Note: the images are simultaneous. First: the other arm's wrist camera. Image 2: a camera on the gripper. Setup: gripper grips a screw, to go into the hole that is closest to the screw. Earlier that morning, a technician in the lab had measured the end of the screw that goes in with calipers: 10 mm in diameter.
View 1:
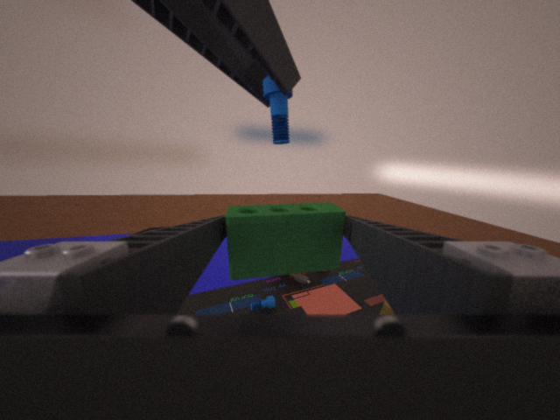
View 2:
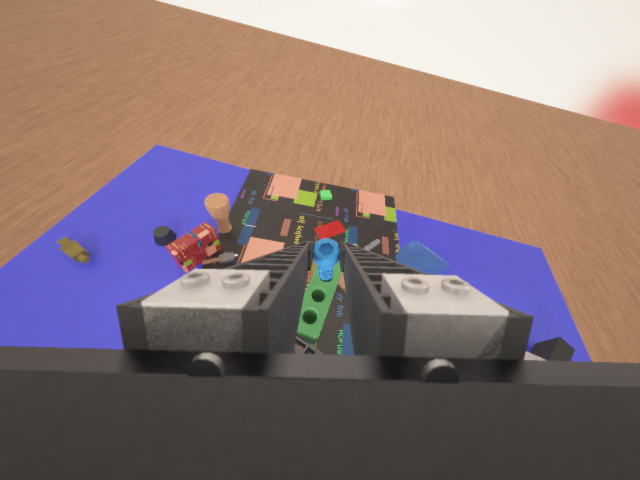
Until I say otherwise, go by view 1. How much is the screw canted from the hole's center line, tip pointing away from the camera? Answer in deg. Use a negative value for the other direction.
-6
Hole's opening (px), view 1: [280, 208]
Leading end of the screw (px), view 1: [281, 143]
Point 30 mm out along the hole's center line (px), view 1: [280, 158]
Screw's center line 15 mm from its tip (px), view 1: [279, 114]
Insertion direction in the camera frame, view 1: [-0.02, 0.96, 0.29]
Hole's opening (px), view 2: [318, 294]
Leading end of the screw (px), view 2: [325, 273]
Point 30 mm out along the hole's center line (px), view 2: [324, 279]
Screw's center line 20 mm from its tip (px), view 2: [326, 259]
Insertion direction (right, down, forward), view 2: [-0.15, 0.55, 0.82]
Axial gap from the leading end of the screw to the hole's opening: 38.2 mm
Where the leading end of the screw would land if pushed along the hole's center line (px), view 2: [318, 294]
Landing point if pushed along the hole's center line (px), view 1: [280, 208]
